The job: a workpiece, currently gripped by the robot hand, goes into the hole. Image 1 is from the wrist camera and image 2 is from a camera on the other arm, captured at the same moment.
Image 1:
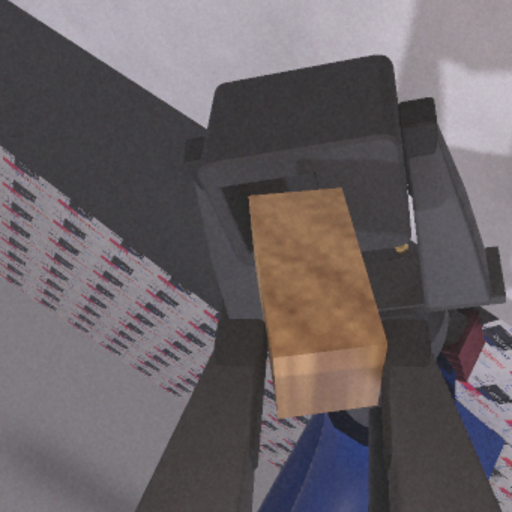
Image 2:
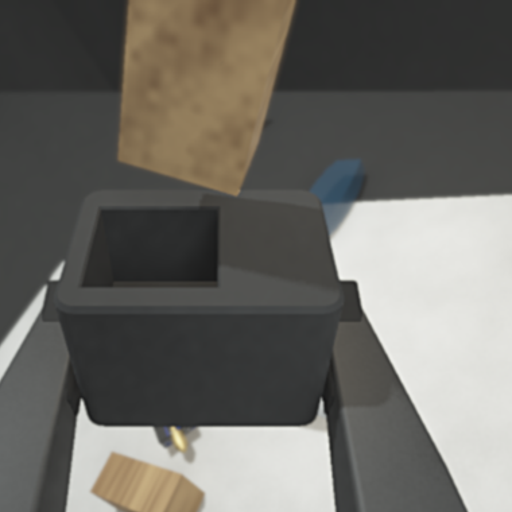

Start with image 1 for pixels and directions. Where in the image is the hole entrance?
x=279, y=216
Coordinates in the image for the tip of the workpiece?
x=296, y=227
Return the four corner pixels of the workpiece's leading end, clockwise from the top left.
x=248, y=195, x=341, y=187, x=338, y=255, x=255, y=264
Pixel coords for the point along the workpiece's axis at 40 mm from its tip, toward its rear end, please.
x=328, y=378
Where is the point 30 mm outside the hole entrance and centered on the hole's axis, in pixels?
x=271, y=315
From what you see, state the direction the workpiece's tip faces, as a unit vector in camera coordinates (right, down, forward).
[-0.18, -0.79, 0.58]
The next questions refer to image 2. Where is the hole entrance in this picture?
x=154, y=243
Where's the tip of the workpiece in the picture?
x=193, y=150
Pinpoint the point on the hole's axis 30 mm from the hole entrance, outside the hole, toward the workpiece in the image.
x=136, y=61
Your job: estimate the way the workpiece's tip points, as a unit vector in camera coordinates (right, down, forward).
[-0.19, 0.68, 0.70]
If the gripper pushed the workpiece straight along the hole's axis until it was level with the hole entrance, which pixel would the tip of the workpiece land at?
x=195, y=216
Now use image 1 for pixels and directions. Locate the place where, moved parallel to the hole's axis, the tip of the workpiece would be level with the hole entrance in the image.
x=298, y=187
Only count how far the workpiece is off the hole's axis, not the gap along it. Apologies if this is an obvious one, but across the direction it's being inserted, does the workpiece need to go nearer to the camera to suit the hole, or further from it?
further
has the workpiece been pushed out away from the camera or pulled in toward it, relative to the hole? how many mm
pulled in toward the camera, 9.5 mm
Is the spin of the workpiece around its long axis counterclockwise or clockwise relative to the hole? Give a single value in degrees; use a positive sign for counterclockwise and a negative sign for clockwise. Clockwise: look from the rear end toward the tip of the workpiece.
-13.3
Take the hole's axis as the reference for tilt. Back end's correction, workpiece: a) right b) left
b
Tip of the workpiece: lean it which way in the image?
Right
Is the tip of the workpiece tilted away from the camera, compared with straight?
Yes
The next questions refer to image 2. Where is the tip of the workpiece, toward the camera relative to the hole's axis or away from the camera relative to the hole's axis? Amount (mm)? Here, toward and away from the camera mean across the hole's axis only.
away, 7.2 mm
